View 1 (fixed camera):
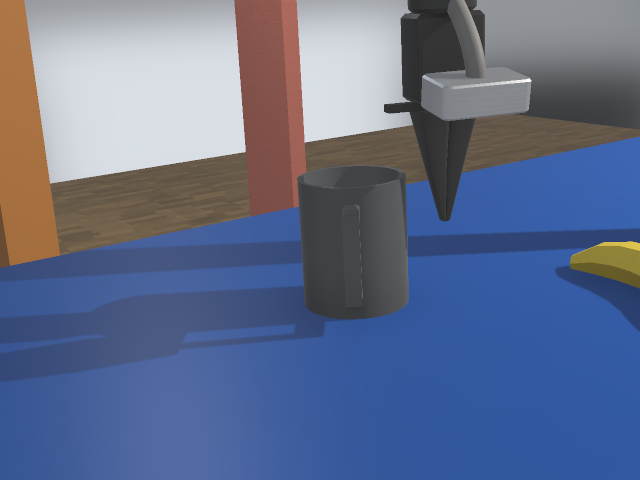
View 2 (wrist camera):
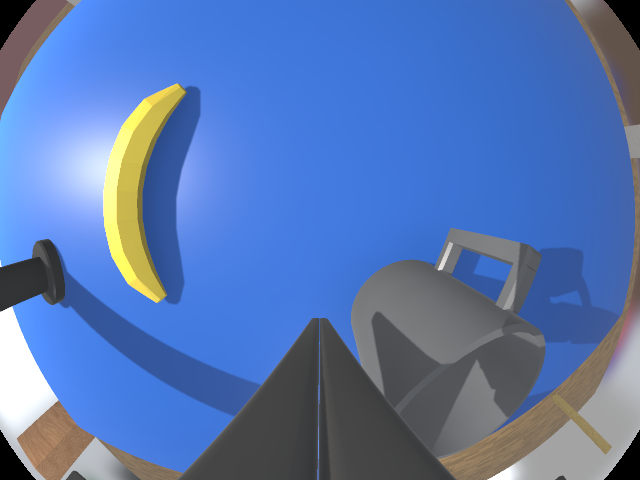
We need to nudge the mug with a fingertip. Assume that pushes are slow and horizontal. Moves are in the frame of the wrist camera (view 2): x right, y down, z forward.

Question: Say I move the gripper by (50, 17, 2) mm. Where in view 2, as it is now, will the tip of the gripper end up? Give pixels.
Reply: (422, 347)

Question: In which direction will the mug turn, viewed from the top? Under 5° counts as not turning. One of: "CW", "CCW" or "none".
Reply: none

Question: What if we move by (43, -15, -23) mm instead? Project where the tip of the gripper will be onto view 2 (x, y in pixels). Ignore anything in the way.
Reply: (444, 296)

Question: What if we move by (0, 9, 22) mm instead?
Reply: (319, 323)

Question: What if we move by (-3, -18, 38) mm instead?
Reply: (314, 270)
